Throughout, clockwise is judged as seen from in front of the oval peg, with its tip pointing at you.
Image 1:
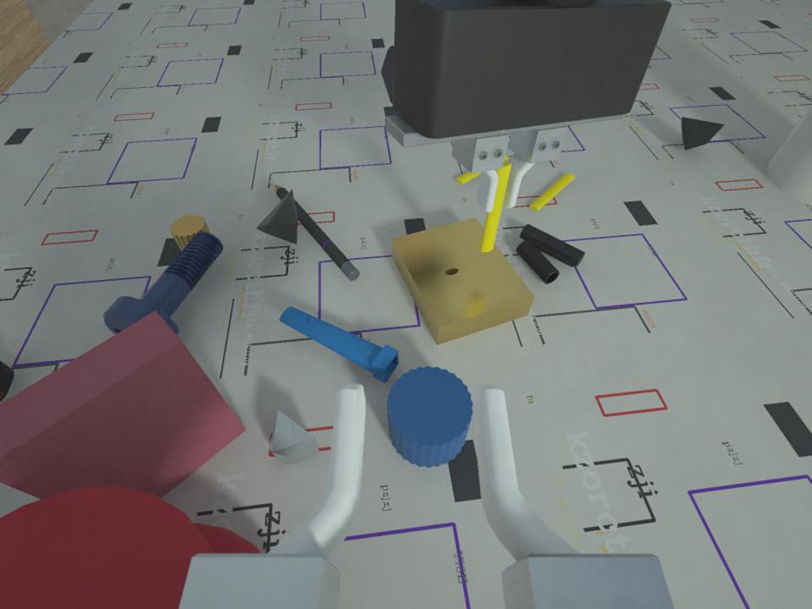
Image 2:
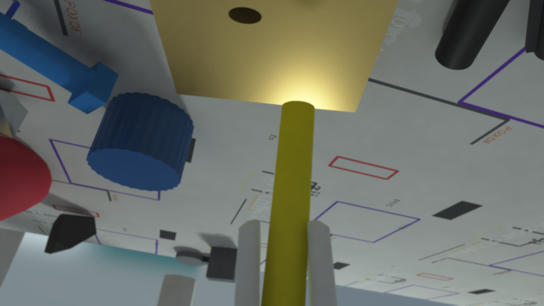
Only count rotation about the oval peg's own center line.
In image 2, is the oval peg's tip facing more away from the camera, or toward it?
away
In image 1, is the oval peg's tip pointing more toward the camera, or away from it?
away
